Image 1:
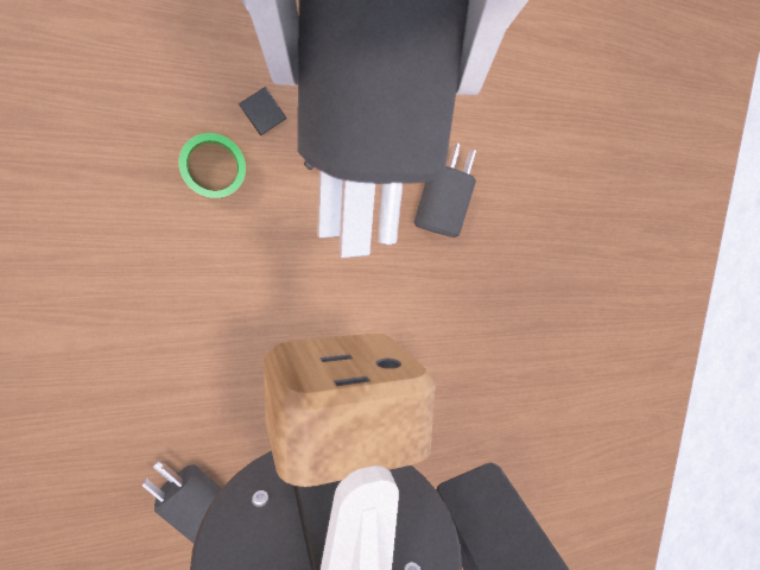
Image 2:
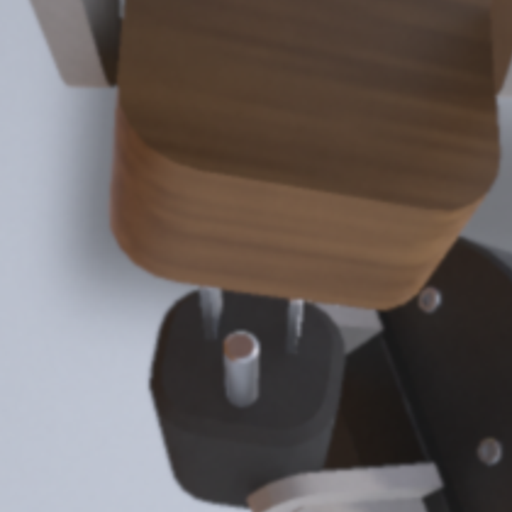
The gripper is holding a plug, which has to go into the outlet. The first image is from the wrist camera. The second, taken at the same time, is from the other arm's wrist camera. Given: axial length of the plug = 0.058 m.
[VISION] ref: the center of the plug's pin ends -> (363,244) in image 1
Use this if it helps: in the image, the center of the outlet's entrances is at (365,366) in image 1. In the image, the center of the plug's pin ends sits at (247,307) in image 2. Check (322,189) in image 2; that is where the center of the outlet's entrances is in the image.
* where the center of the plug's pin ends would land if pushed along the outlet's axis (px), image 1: (360,360)
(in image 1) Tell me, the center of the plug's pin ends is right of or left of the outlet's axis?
left
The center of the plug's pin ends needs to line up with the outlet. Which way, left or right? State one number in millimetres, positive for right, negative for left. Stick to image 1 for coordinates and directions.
+1.2
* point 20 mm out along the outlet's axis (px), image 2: (283,282)
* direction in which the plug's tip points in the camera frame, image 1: [-0.09, 0.91, 0.41]
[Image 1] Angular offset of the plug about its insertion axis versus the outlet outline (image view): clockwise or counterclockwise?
counterclockwise
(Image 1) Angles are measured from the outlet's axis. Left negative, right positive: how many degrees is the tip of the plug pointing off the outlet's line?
-2.7°
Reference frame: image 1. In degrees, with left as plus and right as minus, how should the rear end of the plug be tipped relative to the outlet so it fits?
+2.7°
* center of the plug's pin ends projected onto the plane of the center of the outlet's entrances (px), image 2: (294,183)
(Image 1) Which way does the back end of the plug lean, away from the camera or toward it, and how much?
Toward the camera, 10.3 degrees.
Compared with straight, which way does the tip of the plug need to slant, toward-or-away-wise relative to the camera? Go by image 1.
Toward the camera
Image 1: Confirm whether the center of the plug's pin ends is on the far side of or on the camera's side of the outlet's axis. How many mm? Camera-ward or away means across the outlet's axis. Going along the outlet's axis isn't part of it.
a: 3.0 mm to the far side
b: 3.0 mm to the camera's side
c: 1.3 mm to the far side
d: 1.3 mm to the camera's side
a
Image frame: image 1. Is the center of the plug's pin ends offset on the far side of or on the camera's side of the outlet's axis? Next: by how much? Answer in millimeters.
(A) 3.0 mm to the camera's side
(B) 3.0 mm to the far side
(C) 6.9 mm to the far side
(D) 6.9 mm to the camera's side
B
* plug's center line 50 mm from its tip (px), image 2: (248,435)
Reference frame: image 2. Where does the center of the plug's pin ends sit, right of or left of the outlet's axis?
left
